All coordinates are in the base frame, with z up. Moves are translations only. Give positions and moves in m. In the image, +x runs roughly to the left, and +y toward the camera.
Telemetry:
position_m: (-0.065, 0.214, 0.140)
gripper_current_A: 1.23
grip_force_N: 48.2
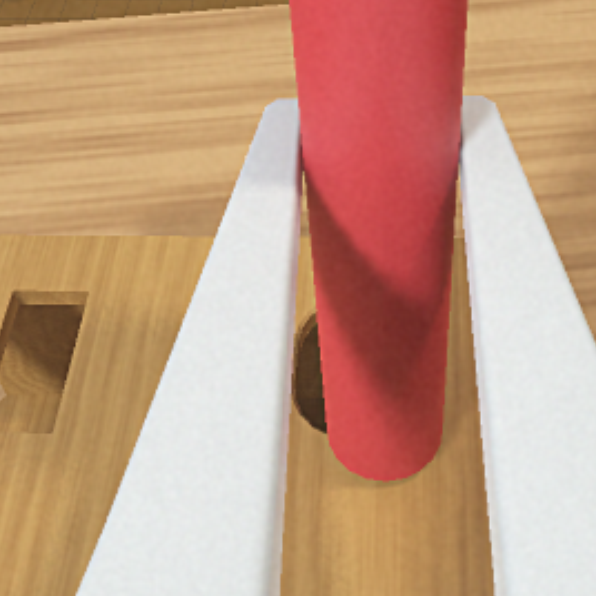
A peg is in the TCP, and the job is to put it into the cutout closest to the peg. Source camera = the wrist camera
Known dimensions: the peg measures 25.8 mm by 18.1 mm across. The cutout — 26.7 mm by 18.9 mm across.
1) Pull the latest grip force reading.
48.2 N
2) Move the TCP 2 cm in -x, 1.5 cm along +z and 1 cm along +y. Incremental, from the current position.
(-0.020, 0.010, 0.015)
